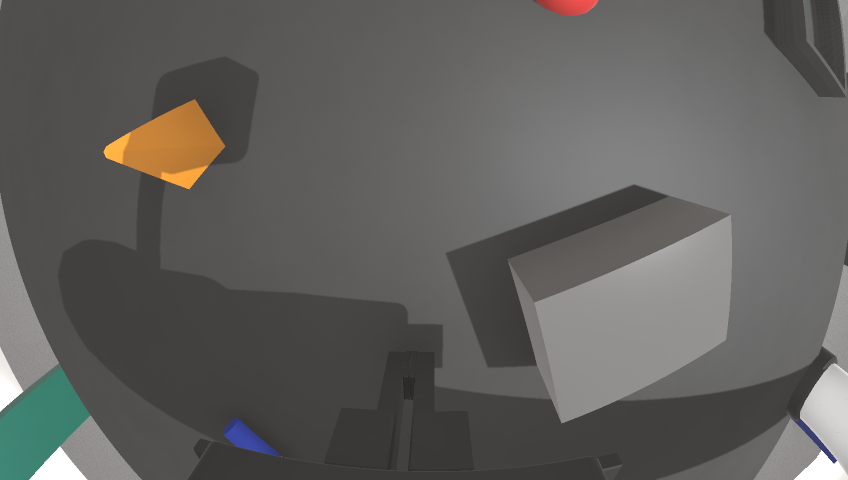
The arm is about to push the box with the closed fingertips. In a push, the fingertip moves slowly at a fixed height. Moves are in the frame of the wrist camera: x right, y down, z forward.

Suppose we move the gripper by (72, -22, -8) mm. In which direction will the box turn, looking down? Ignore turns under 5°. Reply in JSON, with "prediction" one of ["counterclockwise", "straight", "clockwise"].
{"prediction": "straight"}

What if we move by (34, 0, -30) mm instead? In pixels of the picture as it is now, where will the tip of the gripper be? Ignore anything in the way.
(497, 387)

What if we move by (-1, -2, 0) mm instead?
(408, 357)

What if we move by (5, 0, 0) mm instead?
(423, 362)

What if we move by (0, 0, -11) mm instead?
(411, 371)

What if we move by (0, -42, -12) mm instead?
(410, 275)
